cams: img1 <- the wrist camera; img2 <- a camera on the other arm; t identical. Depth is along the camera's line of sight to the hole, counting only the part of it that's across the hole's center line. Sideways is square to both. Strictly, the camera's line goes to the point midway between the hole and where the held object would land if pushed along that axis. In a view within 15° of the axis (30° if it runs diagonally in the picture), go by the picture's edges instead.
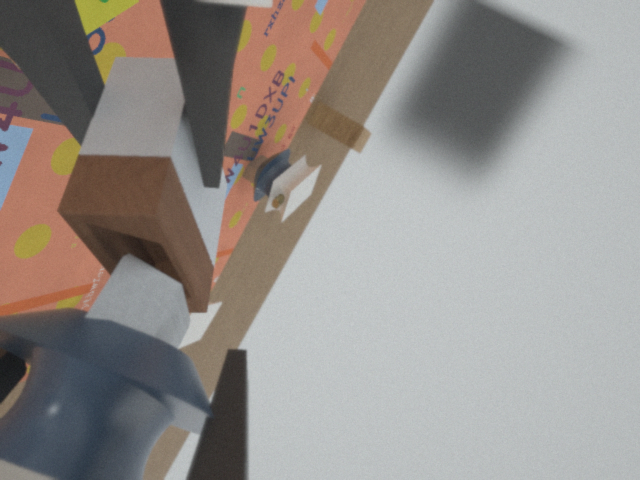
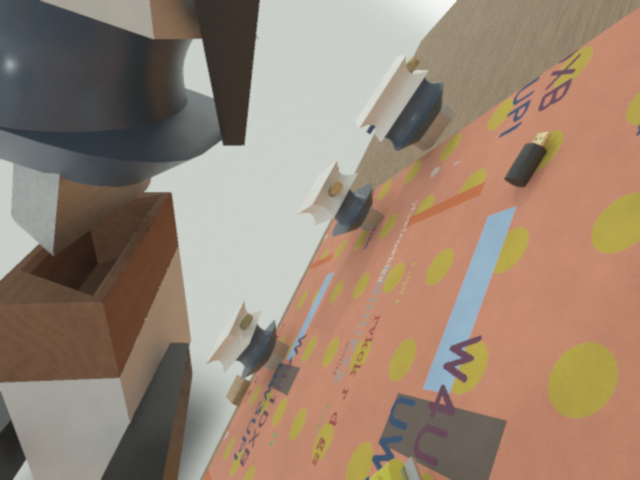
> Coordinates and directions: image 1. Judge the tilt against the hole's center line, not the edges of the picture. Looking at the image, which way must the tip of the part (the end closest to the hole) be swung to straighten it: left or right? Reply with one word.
left
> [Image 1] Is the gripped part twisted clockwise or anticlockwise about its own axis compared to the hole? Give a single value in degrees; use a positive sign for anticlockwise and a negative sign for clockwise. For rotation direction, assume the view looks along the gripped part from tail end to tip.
-9
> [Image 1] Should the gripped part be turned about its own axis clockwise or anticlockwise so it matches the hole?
anticlockwise
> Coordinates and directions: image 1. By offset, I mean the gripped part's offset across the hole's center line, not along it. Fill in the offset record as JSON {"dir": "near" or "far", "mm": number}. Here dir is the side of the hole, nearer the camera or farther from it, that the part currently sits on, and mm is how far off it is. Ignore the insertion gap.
{"dir": "far", "mm": 3.2}
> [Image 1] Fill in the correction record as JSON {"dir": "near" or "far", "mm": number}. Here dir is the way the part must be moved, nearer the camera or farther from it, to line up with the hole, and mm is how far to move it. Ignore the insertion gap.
{"dir": "near", "mm": 3.2}
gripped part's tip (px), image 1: (165, 295)
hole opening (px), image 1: (146, 272)
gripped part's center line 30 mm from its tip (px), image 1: (93, 426)
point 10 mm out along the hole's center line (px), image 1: (136, 314)
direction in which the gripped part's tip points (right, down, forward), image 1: [0.31, -0.81, 0.50]
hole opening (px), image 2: (95, 234)
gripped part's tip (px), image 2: (81, 208)
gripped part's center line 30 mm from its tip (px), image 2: (99, 49)
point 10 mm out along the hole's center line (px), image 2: (84, 184)
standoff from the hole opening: 3.3 mm
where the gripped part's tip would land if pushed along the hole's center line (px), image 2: (85, 224)
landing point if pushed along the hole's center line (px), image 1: (168, 282)
